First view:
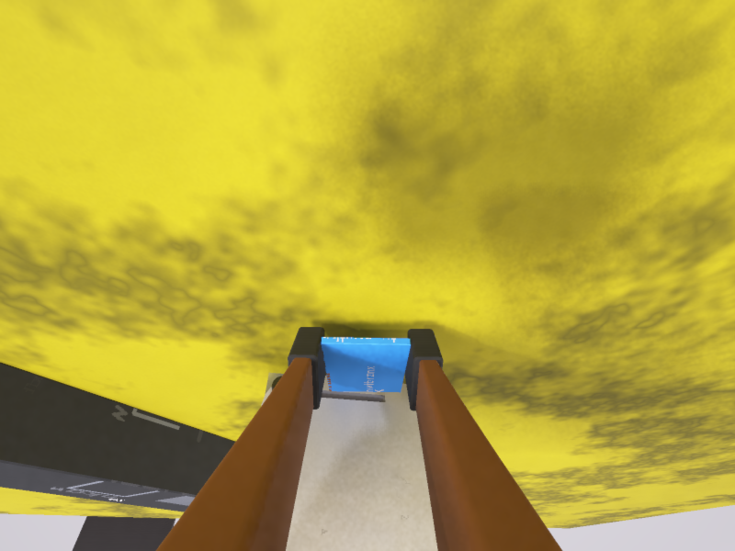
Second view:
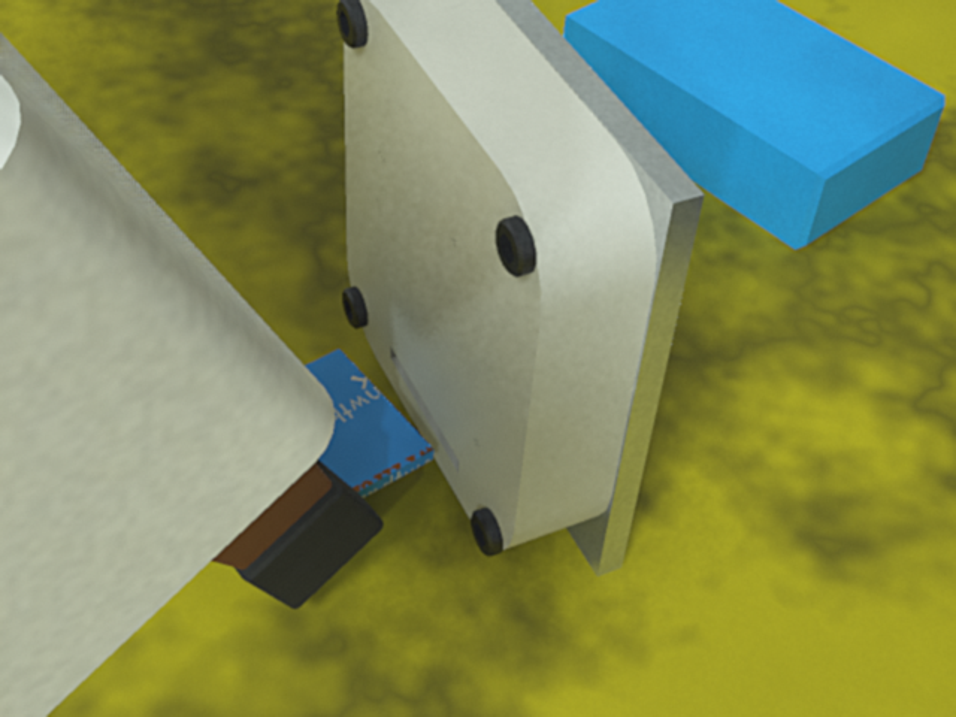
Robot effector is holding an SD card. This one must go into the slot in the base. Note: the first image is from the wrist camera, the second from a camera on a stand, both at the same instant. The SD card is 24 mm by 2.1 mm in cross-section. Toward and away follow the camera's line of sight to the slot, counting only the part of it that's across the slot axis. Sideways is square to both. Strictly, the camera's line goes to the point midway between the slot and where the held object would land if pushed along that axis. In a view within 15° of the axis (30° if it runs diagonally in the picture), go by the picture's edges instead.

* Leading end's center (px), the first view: [365, 389]
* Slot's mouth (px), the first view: [350, 396]
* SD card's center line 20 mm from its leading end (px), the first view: [365, 361]
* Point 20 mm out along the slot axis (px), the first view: [363, 370]
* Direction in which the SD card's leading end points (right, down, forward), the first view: [-0.02, 0.65, 0.76]
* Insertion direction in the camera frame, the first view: [-0.24, 0.64, 0.73]
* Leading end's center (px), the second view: [385, 402]
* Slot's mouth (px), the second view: [423, 407]
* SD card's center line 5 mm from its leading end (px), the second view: [358, 416]
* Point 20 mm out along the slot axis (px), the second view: [294, 447]
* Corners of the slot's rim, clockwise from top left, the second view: [390, 346], [459, 461], [458, 472], [390, 358]
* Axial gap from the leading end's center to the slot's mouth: 4.3 mm
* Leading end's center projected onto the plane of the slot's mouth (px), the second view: [412, 393]
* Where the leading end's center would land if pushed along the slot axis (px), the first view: [362, 394]

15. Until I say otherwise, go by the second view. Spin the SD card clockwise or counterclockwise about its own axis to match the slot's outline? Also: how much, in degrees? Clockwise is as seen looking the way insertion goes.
Counterclockwise, 1.3°

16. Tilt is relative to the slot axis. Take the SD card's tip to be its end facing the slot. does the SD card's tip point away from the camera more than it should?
yes

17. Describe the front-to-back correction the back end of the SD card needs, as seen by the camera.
Leaning away from the camera

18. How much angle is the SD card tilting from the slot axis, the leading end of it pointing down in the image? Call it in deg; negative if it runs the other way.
-9.6

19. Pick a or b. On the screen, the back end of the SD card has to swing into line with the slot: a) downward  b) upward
b

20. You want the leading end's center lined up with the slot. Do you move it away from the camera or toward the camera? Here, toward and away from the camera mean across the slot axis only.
Toward

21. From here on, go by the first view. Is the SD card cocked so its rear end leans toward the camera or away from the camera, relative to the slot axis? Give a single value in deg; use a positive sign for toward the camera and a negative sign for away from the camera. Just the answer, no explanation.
6.0

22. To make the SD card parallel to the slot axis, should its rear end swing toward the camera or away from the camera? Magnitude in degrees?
Away, 6.0°
